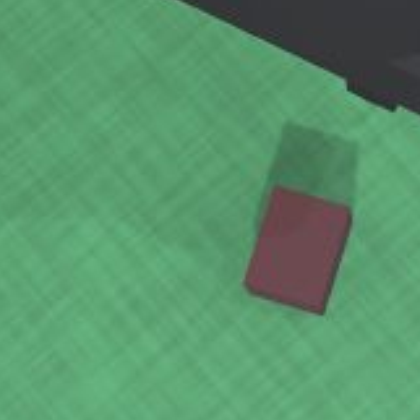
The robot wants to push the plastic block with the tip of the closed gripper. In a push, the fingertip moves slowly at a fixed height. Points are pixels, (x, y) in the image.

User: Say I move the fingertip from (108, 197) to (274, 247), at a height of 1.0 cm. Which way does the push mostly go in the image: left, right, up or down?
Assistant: right

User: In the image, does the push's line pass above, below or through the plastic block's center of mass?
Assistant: Through it

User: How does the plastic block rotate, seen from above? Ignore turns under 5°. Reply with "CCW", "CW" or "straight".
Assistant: straight
